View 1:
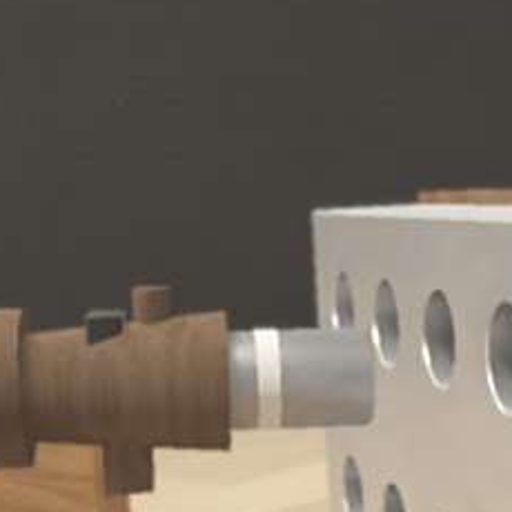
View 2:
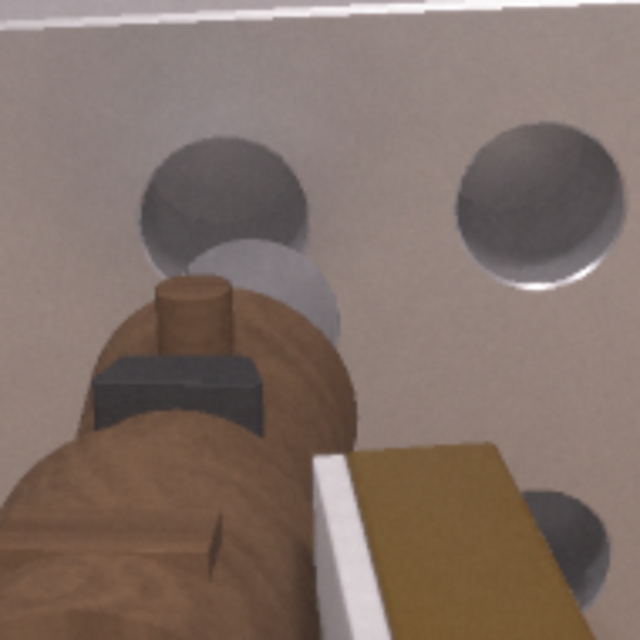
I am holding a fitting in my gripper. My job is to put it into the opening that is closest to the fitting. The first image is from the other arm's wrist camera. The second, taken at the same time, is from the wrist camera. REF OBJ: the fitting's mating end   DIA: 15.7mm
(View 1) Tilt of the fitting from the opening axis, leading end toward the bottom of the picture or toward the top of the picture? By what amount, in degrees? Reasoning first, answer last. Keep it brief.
Leading end at (369, 376)
50 mm back along its center line: (51, 387)
If it were straight, that would be at (52, 404)
The difference has a component of 16.7 px toward the top of the picture
At about 6.52 px/mm, that's 16.7 / 6.52 = 2.6 mm
Its rear end leans asin(2.6 / 50) = 3° that way, so its leading end points toward the bottom of the picture
So: Down, 3°

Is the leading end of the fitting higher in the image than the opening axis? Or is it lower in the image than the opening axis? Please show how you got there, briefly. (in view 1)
Leading end at (369, 376), opening at (438, 338)
Gap along the axis ≈ 12.7 mm
Pushed straight in, it lands at (444, 370)
Its miss has a component of 31.9 px toward the bottom of the picture
Scale that way ≈ 6.15 px/mm
Offset = 31.9 / 6.15 = 5.2 mm
So: Lower

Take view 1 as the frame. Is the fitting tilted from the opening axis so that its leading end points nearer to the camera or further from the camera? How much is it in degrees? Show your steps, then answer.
If it were straight, the fitting would be seen about 74° from end-on
It's seen about 83° from end-on
Its rear end leans 83 - 74 = 9° further from the camera, so its leading end points nearer to the camera
So: Nearer, 9°
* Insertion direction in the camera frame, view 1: [0.96, -0.10, 0.25]
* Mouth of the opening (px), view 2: (224, 221)
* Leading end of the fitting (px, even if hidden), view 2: (255, 319)
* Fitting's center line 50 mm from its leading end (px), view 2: (170, 564)
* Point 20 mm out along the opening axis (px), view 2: (229, 298)
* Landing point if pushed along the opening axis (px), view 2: (251, 269)

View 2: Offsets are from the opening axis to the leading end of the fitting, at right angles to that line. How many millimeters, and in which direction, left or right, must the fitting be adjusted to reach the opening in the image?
2.2 mm, left
